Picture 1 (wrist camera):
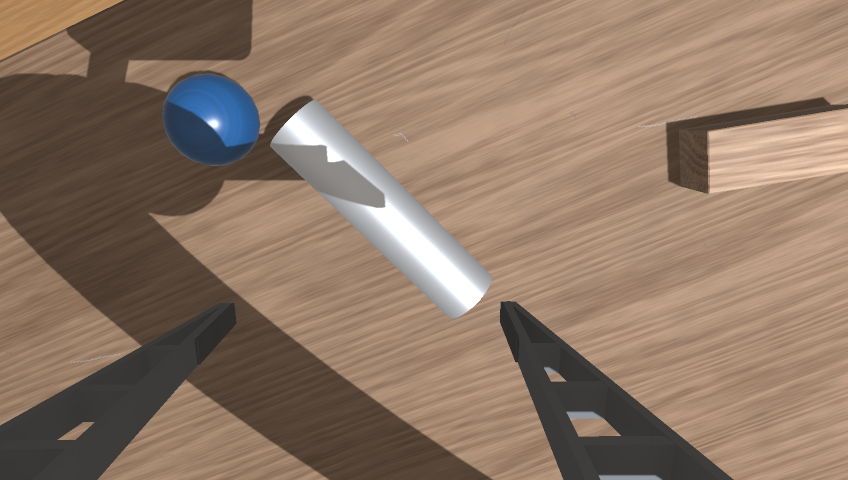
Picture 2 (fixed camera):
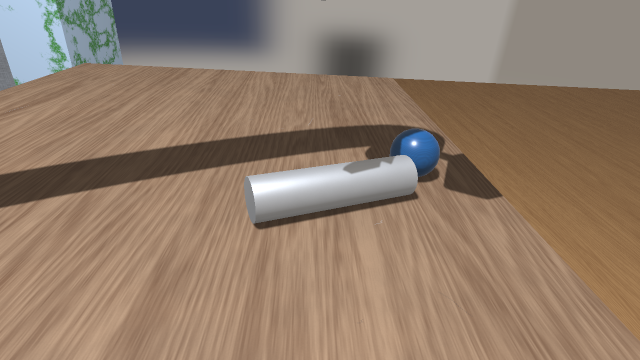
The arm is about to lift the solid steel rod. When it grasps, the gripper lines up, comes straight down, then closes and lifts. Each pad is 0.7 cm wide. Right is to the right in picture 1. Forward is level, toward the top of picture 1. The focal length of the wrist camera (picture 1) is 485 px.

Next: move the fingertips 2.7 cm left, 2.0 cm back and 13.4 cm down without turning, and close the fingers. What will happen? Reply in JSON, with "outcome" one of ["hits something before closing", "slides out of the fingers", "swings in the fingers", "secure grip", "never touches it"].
{"outcome": "hits something before closing"}

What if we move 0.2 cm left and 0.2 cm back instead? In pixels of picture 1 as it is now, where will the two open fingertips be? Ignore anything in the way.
(228, 319) and (491, 317)

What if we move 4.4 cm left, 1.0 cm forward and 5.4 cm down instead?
(172, 236) and (369, 235)

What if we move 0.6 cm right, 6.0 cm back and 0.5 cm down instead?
(275, 474) and (507, 472)

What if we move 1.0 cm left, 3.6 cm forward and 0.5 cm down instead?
(197, 190) and (468, 189)
